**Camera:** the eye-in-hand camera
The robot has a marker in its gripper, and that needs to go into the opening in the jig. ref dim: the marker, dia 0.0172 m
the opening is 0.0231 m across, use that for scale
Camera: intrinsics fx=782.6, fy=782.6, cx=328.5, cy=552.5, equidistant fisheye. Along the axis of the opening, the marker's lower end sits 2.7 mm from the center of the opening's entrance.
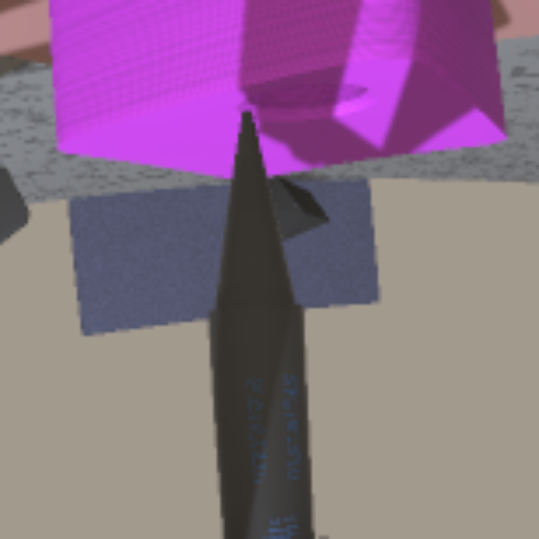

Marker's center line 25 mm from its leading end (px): x=252, y=244
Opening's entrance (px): x=307, y=103
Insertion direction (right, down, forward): [-0.09, -0.95, -0.30]
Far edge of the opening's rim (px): x=307, y=117
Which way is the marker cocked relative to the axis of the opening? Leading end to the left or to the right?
Right
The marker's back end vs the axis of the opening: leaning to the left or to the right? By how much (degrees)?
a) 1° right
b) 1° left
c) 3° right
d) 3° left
d
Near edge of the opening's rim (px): x=308, y=86
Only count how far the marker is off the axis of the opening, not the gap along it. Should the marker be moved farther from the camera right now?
Yes
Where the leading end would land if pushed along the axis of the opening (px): x=245, y=98
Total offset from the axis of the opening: 1.38 cm
